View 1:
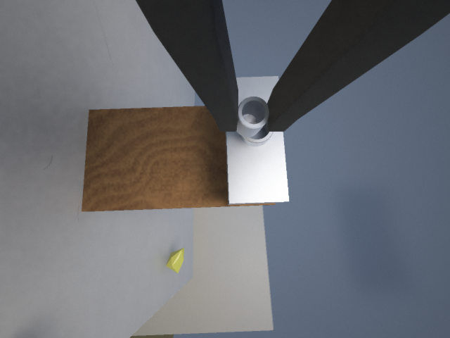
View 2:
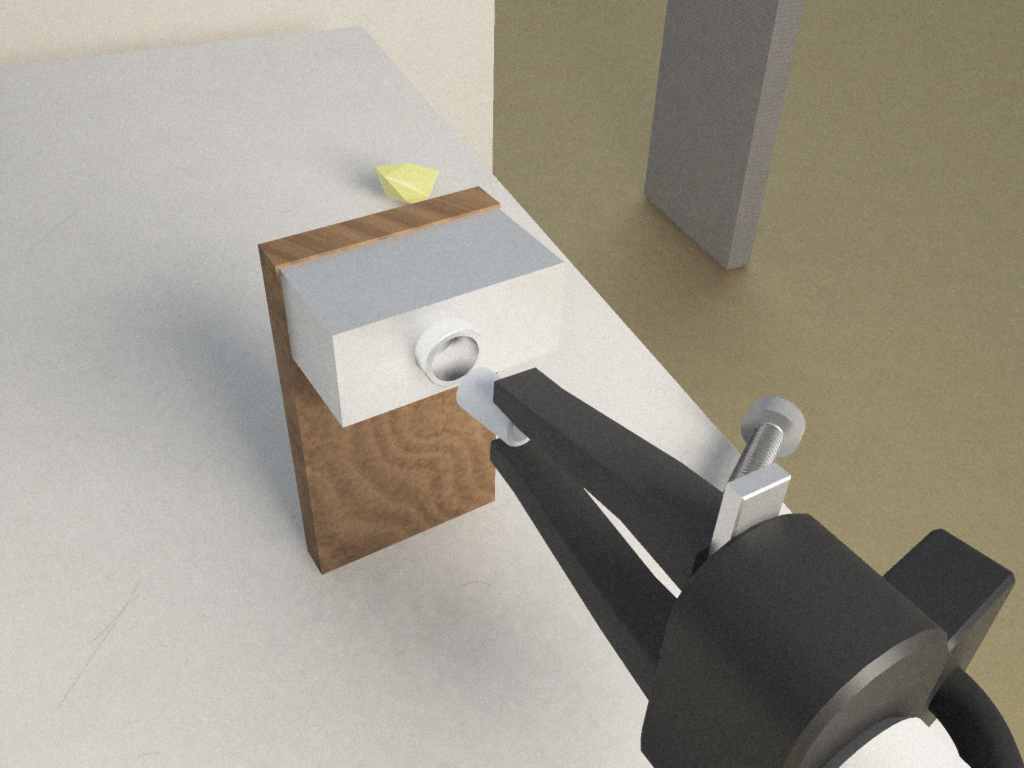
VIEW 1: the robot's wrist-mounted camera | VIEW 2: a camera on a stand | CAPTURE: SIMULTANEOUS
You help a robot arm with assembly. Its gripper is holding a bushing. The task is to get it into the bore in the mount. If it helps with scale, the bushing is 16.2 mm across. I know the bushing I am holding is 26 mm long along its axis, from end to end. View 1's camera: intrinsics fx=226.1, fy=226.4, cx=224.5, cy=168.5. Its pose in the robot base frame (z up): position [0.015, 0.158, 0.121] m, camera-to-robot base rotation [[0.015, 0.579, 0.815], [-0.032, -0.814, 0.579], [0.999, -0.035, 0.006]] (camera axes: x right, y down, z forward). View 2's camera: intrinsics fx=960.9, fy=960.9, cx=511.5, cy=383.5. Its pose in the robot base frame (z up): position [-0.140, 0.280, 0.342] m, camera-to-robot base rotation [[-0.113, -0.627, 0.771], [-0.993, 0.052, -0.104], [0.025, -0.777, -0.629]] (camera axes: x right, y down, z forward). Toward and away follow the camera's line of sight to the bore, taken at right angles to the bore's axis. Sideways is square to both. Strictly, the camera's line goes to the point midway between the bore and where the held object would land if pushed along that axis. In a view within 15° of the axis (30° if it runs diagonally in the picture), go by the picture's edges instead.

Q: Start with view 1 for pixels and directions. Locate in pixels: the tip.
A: (247, 123)

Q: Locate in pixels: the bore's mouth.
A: (256, 125)

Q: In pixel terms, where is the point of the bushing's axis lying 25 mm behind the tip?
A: (253, 112)

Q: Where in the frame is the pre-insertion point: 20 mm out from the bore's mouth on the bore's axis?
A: (261, 113)

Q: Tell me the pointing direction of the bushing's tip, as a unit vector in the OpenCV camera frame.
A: [-0.02, 0.02, 1.00]

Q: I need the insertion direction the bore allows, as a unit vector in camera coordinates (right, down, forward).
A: [0.00, 0.17, 0.98]

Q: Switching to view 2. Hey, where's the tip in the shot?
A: (475, 387)

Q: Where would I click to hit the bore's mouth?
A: (455, 358)

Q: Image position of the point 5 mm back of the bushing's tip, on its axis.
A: (484, 394)

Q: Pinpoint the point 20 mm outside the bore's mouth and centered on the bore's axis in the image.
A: (485, 391)

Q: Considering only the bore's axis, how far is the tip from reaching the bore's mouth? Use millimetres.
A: 9.5 mm

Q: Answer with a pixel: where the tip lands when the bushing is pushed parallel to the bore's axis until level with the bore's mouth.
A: (461, 372)

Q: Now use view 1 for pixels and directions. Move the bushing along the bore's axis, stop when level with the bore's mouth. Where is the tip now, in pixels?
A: (246, 129)

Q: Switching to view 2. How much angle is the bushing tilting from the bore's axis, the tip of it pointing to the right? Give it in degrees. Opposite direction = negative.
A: -8

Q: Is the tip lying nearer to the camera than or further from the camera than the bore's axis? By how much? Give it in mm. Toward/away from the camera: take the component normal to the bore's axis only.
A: Further, 6.9 mm

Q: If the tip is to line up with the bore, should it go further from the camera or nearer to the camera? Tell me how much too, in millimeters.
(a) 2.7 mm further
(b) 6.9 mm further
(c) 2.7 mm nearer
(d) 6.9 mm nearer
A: d

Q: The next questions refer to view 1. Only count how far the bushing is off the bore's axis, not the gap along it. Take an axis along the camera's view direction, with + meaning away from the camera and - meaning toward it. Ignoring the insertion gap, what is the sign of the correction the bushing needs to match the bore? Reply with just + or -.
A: +

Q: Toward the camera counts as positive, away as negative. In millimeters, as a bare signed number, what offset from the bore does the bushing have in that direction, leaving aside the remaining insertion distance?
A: 4.3
